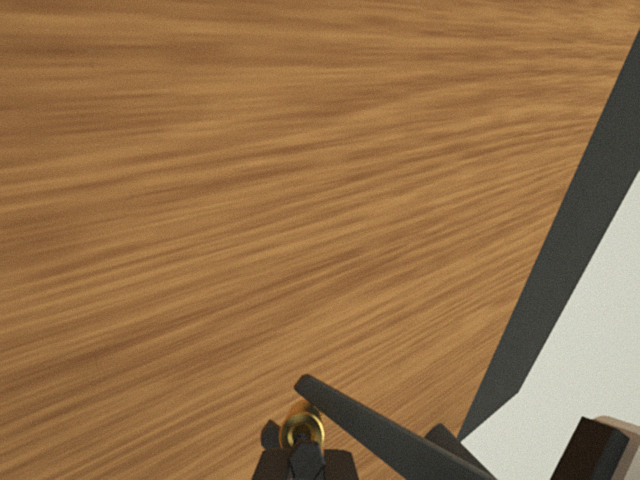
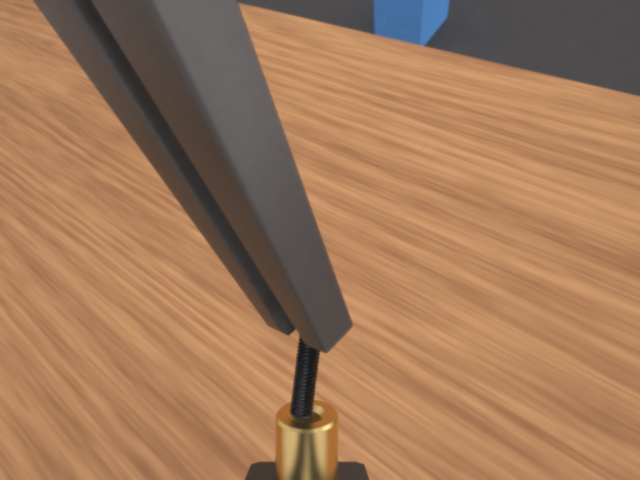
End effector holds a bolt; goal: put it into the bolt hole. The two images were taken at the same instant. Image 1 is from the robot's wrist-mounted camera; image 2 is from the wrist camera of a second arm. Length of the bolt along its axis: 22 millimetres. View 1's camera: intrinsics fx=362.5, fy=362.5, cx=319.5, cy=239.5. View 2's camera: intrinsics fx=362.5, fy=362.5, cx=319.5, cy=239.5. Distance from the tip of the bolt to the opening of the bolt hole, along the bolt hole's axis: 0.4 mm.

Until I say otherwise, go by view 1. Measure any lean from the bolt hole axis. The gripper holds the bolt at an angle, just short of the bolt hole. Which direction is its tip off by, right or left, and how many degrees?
Left, 6 degrees
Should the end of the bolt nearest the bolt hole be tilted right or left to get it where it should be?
right
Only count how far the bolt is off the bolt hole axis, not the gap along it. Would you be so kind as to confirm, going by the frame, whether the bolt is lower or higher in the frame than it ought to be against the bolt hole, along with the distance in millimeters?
Lower, 1.3 mm
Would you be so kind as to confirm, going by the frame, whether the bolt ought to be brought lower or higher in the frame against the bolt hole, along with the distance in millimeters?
Higher, 1.3 mm
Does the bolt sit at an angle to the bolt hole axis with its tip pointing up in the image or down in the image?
Down
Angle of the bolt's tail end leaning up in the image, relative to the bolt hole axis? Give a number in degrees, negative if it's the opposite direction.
4
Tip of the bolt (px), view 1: (301, 442)
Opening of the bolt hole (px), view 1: (301, 436)
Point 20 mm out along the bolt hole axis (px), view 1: (295, 460)
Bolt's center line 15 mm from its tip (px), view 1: (304, 454)
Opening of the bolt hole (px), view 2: (307, 413)
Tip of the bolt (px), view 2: (300, 413)
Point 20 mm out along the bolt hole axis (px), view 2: (307, 298)
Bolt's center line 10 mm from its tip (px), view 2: (307, 356)
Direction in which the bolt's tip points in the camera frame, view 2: [-0.12, 0.99, 0.08]
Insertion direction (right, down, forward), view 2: [-0.01, 1.00, 0.04]
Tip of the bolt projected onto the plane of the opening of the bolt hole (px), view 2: (300, 415)
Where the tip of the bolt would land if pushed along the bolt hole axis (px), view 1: (301, 442)
